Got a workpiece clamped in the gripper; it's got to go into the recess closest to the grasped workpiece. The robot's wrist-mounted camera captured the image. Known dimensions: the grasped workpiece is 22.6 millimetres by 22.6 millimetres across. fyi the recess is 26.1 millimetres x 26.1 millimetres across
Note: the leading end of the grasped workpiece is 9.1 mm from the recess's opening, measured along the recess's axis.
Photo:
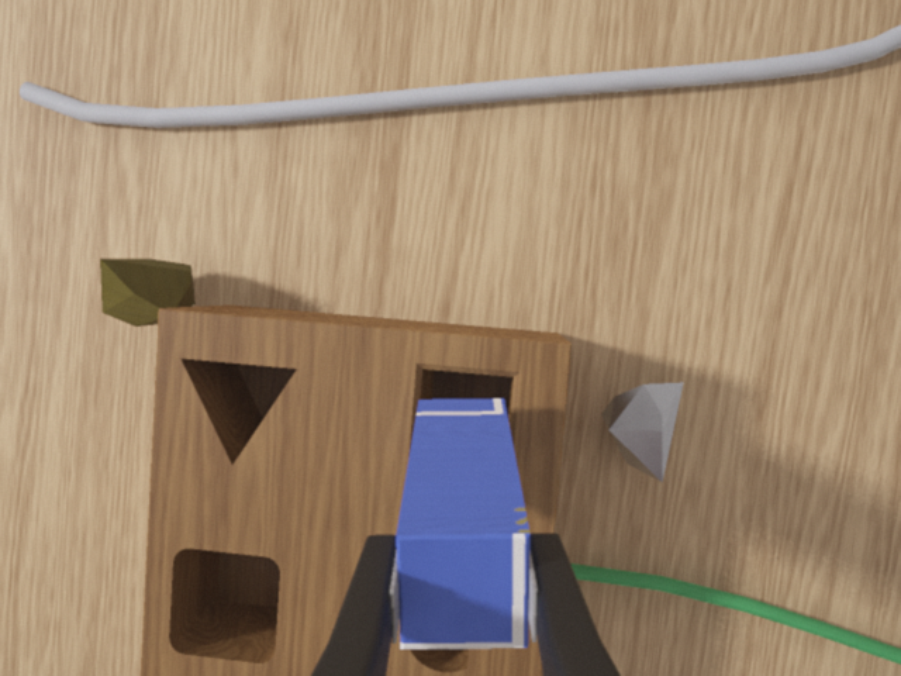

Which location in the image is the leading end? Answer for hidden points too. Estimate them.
[461, 438]
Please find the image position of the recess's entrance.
[463, 419]
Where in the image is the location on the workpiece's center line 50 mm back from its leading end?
[463, 539]
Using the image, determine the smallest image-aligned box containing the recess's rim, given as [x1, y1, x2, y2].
[414, 369, 513, 469]
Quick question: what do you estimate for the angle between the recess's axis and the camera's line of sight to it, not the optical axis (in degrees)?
12 deg
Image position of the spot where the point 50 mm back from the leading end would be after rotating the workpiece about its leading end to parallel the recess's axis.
[444, 494]
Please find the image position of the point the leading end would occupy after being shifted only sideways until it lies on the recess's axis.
[461, 425]
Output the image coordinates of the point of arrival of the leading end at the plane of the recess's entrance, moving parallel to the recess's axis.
[464, 431]
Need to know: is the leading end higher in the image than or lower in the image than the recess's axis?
lower
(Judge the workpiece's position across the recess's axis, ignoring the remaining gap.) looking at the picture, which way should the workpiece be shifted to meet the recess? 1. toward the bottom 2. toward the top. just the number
2
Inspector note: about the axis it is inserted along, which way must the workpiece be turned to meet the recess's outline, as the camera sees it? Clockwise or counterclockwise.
clockwise
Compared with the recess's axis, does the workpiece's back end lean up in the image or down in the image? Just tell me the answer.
down
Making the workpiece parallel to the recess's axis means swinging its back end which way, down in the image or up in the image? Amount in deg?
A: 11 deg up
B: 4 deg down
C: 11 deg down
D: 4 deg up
A
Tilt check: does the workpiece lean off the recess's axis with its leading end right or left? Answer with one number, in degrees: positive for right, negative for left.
-4
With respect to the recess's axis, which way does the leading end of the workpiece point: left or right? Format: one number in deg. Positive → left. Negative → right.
4
